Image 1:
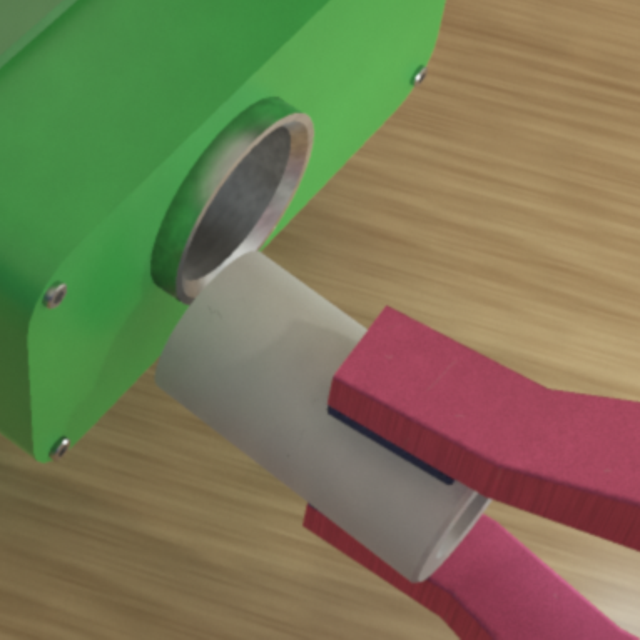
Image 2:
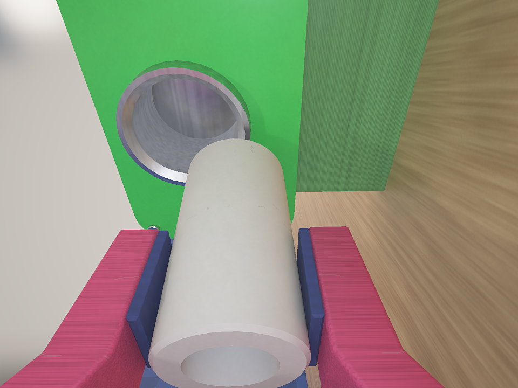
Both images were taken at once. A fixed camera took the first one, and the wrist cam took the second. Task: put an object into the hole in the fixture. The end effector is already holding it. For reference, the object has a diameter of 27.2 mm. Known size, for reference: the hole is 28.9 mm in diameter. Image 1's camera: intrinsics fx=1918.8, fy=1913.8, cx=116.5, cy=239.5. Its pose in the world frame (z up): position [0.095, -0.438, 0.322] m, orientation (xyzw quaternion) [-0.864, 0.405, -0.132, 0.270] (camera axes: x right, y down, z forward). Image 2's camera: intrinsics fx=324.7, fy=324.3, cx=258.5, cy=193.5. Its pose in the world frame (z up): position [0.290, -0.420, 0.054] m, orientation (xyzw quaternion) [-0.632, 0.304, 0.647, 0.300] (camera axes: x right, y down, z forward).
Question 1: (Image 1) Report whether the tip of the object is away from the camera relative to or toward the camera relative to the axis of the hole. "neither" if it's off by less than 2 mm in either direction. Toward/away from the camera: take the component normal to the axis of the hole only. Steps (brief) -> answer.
Image 1: tip at (209, 320), hole at (246, 210)
Image 2: tip at (236, 179), hole at (184, 134)
Let g be the gap along the axis, d the offset away from image 1's camera, and s the offset downward in image 1
s ≈ 17.8 mm
In image 1 it looks 4.8 mm out along the axis: 0.95 g + 0.31 d - 0.01 s = 4.8
In image 2 it looks 6.5 mm out along the axis: 0.52 g - 0.71 d + 0.47 s = 6.5
Solving: g = 3.5 mm, d = 5.2 mm
Answer: away
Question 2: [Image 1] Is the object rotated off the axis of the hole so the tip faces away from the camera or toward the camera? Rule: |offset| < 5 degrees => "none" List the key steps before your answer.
Tip at (209, 320)
50 mm back along its center line: (463, 509)
If it were straight, that would be at (470, 498)
The difference has a component of 1.1 px away from the camera
At about 0.99 px/mm, that's 1.1 / 0.99 = 1.1 mm
Its rear end leans asin(1.1 / 50) = 1° that way, so its tip points toward the camera
Answer: none
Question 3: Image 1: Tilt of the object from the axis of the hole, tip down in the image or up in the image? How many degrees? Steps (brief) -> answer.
Tip at (209, 320)
50 mm back along its center line: (463, 509)
If it were straight, that would be at (470, 498)
The difference has a component of 13.1 px down in the image
At about 6.58 px/mm, that's 13.1 / 6.58 = 2.0 mm
Its rear end leans asin(2.0 / 50) = 2° that way, so its tip points up in the image
Answer: 2 degrees up
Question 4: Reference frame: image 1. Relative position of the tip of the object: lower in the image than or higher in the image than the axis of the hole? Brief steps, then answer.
Tip at (209, 320), hole at (246, 210)
Gap along the axis ≈ 3.5 mm
Pushed straight in, it lands at (192, 308)
Its miss has a component of 111.2 px down in the image
Scale that way ≈ 6.24 px/mm
Offset = 111.2 / 6.24 = 17.8 mm
Answer: lower
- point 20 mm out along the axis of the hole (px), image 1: (349, 277)
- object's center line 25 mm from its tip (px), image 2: (234, 247)
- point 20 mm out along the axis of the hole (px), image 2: (168, 178)
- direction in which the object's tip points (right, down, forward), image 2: [-0.04, -0.65, 0.76]
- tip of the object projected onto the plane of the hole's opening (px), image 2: (236, 172)
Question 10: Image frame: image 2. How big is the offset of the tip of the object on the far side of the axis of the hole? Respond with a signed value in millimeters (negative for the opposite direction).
8.5
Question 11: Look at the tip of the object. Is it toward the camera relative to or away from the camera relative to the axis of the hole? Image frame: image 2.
away
